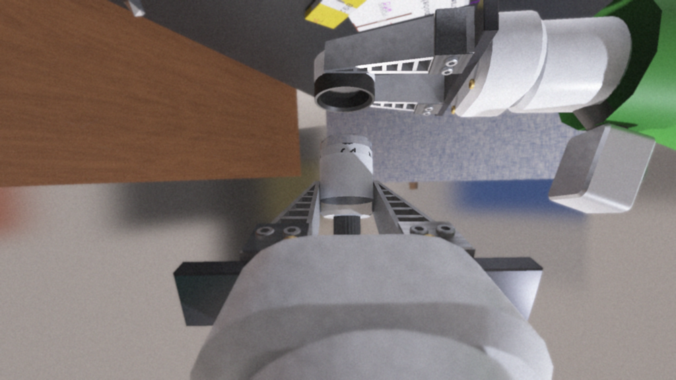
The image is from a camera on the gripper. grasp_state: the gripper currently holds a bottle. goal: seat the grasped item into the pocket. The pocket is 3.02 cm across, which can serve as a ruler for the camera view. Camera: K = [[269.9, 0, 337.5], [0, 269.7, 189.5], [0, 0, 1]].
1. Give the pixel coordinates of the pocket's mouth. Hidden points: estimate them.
[344, 101]

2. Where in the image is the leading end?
[345, 141]

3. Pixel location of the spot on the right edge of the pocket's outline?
[369, 100]

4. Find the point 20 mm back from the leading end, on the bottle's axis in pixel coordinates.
[346, 176]

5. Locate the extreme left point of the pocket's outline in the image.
[320, 101]

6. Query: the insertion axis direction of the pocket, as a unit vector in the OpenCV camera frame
[-0.01, -0.99, 0.10]

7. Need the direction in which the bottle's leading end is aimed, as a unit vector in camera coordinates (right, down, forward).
[-0.01, -0.98, 0.20]

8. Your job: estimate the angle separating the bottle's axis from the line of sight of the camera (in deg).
68.4

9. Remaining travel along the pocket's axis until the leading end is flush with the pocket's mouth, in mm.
29.8 mm

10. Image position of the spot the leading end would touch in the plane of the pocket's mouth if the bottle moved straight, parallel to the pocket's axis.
[344, 89]

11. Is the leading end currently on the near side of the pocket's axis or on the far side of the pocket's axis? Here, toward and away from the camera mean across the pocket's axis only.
Near side

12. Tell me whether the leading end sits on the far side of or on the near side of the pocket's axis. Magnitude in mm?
15.1 mm to the near side

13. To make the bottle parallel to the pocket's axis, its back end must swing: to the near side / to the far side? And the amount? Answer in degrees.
5.8 degrees to the far side

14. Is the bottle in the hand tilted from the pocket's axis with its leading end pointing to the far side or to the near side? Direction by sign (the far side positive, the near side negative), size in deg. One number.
5.8
